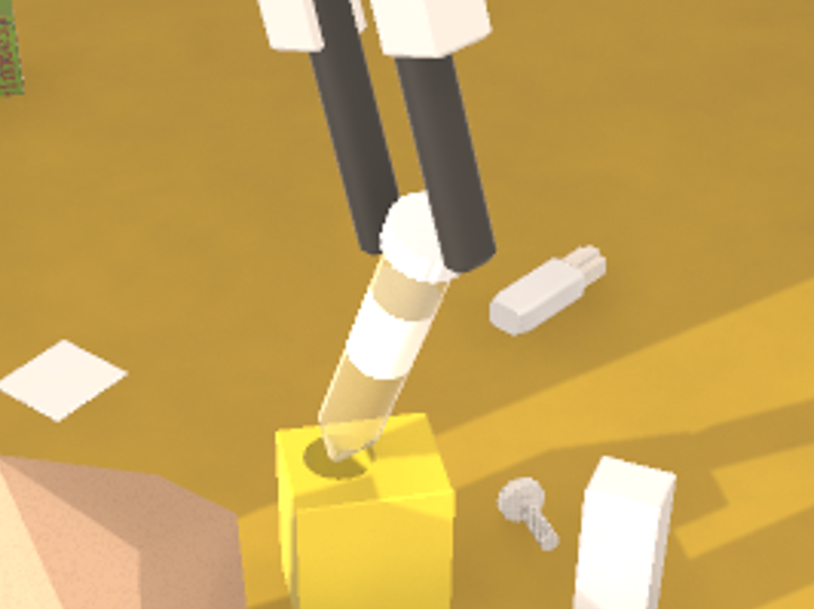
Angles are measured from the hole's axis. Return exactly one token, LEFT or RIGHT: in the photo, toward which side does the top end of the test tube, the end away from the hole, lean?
RIGHT
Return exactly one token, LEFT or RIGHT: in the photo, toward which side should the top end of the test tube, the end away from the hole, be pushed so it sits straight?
LEFT
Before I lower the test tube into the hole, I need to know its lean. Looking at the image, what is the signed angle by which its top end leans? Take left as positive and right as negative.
-14°
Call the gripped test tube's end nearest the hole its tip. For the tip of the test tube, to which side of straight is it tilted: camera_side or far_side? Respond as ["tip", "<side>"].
["tip", "far_side"]
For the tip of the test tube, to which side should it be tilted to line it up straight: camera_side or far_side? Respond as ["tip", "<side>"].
["tip", "camera_side"]
